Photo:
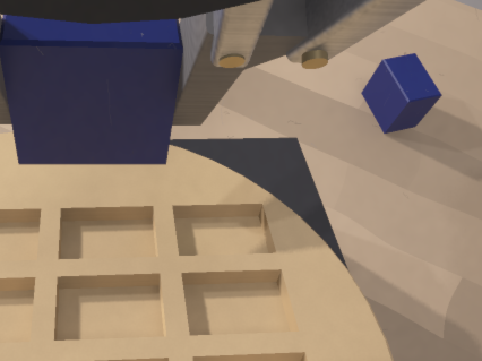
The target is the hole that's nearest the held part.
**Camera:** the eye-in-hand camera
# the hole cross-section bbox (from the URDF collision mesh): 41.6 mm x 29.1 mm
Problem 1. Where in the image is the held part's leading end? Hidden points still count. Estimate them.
[93, 132]
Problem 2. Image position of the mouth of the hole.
[109, 305]
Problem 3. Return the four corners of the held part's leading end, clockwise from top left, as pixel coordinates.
[28, 102], [155, 103], [162, 164], [22, 164]
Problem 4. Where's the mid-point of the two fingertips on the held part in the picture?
[92, 93]
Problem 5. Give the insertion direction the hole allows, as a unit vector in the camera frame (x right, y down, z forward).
[-0.03, 0.65, 0.76]
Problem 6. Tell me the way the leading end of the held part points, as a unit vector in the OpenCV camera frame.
[-0.06, 0.59, 0.81]
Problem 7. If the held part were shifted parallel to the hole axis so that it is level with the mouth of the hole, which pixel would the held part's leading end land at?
[100, 296]
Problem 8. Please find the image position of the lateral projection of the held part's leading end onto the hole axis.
[105, 141]
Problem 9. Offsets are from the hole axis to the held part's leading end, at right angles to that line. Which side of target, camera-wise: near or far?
Far.
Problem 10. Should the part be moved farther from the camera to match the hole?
No
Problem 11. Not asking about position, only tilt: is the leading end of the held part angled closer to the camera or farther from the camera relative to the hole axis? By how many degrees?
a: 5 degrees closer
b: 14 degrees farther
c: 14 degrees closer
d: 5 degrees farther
d
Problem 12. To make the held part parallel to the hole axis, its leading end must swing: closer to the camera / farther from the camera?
closer
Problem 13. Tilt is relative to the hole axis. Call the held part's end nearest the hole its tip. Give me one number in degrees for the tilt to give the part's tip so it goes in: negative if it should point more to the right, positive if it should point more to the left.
-2°
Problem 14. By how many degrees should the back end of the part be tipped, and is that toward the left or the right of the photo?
2°, toward the left.
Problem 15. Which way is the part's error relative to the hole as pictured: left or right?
Left
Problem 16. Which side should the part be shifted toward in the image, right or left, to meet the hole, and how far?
Right, 3 mm
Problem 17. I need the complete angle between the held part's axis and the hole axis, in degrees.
5
